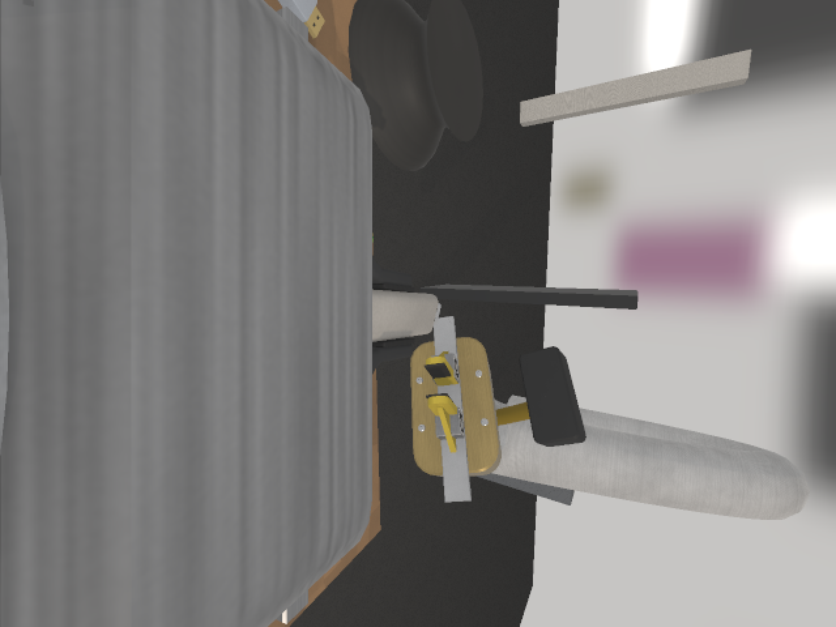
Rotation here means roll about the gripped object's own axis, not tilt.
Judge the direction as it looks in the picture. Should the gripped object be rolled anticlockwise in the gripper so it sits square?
yes
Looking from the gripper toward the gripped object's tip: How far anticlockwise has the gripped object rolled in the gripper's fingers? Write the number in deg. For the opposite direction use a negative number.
-15
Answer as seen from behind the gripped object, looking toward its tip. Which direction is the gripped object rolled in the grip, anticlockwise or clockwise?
clockwise
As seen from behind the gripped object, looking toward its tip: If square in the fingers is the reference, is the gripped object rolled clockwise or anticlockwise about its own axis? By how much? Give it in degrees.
clockwise, 15 degrees
